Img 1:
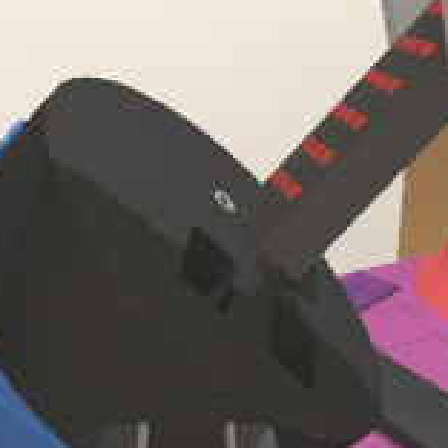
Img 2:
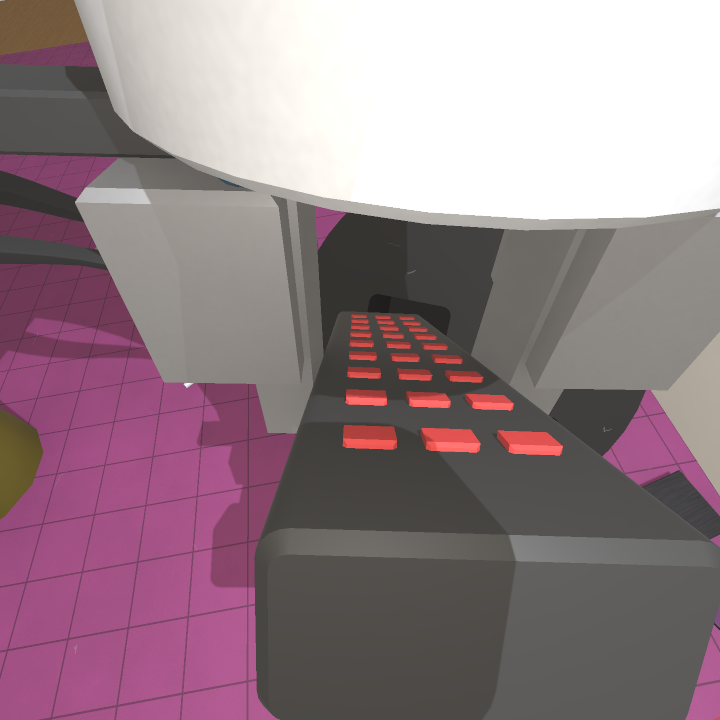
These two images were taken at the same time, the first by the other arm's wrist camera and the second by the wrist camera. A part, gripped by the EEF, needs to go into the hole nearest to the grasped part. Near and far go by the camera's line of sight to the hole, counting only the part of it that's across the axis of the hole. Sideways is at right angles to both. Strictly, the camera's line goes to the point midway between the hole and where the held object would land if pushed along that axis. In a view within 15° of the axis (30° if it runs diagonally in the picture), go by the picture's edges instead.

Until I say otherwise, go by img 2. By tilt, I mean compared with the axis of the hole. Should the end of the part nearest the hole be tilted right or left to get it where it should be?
right
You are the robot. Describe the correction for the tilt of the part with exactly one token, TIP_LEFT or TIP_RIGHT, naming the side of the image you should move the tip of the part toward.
TIP_RIGHT
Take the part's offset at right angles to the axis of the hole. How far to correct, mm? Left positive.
-7 mm
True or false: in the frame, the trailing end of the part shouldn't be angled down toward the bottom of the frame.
True
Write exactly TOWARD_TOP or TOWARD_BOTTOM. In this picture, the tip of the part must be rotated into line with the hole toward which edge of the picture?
TOWARD_BOTTOM
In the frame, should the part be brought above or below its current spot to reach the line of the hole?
Above
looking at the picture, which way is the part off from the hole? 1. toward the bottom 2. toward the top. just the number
1
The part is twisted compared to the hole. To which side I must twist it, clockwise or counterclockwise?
Clockwise
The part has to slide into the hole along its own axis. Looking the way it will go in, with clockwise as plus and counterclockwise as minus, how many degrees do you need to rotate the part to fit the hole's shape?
+7°
